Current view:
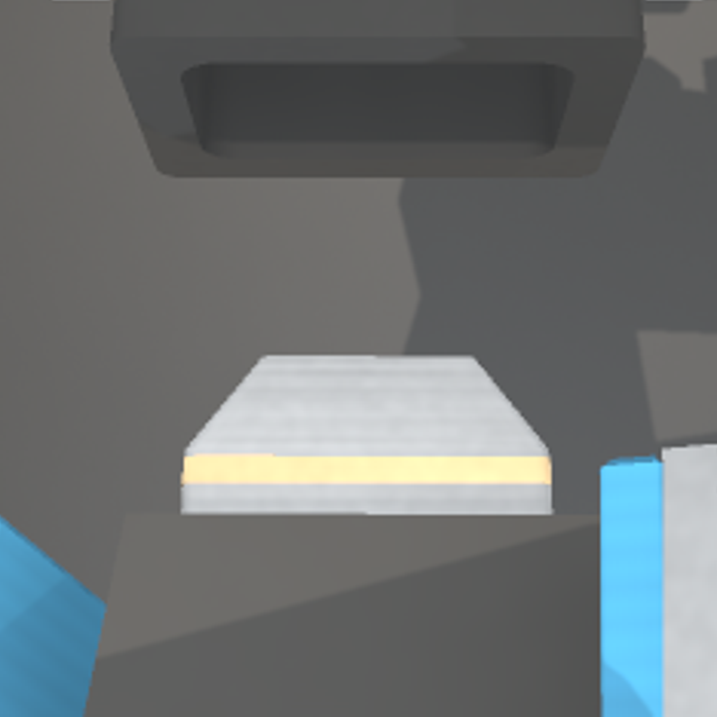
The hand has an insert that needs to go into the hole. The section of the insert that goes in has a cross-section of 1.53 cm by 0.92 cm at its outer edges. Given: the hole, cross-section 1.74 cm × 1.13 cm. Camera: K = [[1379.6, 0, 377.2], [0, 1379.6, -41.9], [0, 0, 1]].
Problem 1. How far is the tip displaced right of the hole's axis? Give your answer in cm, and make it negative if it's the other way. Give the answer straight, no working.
-0.04
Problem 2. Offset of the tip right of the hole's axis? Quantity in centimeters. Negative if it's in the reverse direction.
-0.04
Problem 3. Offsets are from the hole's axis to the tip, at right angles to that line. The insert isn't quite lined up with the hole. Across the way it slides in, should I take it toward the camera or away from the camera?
toward
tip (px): (368, 371)
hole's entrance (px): (377, 114)
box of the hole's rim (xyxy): [175, 63, 579, 159]
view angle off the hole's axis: 67 degrees
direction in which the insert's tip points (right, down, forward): [0.00, -0.87, 0.50]
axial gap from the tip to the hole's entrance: 1.07 cm
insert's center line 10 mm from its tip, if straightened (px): (367, 610)
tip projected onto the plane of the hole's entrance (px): (369, 153)
